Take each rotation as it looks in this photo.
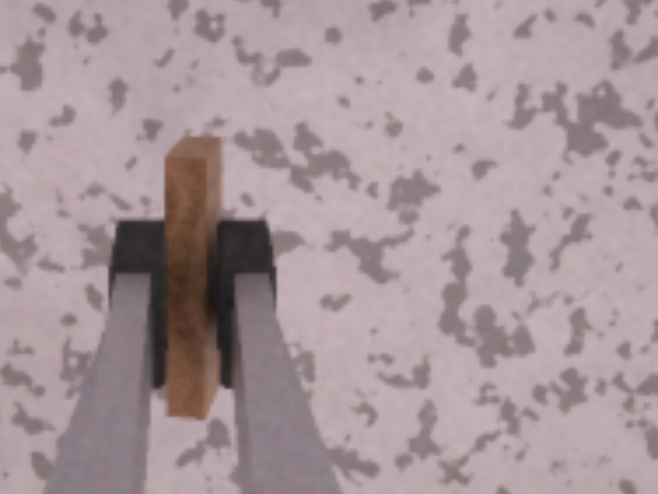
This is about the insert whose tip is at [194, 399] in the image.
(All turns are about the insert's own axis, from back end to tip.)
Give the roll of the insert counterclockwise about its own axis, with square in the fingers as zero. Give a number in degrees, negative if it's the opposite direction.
-12
